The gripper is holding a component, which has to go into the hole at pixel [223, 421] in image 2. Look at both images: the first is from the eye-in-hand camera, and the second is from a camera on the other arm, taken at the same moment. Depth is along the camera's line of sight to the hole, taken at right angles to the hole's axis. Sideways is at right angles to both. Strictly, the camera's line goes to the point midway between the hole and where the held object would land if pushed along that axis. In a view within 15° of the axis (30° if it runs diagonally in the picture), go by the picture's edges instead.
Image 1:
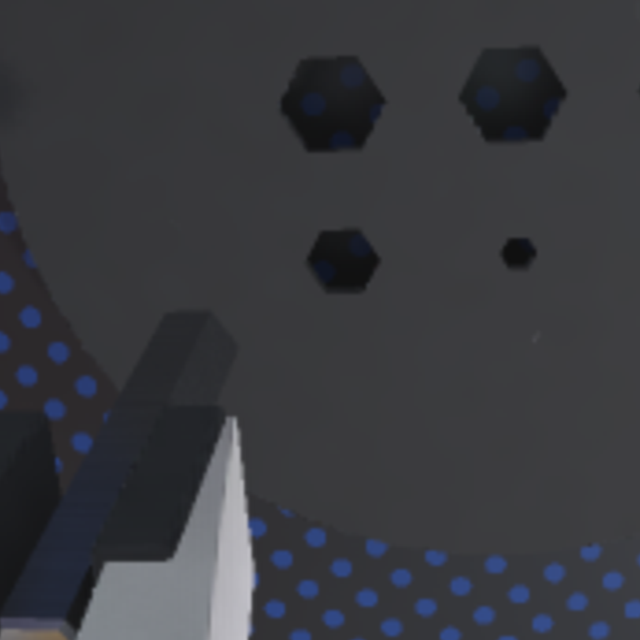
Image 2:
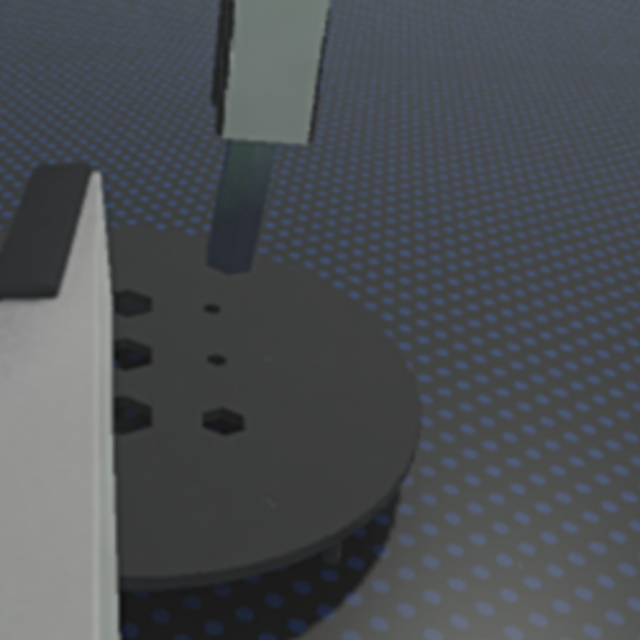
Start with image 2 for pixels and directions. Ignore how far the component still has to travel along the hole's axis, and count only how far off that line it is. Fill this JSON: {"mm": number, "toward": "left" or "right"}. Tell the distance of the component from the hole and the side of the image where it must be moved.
{"mm": 3.5, "toward": "right"}
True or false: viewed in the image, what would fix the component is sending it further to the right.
True
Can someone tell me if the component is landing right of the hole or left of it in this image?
It's landing left of it.
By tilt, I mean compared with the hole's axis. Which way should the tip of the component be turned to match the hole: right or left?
Right
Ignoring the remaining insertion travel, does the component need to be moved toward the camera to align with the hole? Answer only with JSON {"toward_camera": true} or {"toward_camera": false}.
{"toward_camera": false}
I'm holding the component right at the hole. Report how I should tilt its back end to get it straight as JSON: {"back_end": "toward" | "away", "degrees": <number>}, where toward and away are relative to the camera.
{"back_end": "away", "degrees": 1.9}
